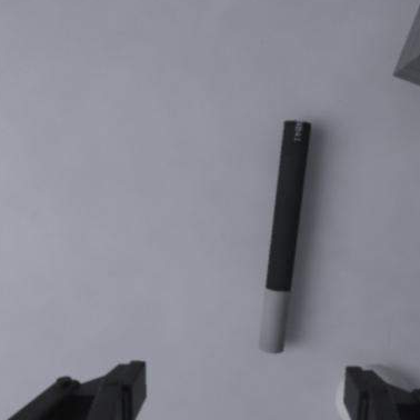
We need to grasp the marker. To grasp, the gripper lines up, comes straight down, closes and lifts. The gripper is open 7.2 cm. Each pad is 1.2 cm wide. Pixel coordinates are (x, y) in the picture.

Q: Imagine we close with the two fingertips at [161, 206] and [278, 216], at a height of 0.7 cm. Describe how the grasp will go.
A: A finger hits the marker on the way in.
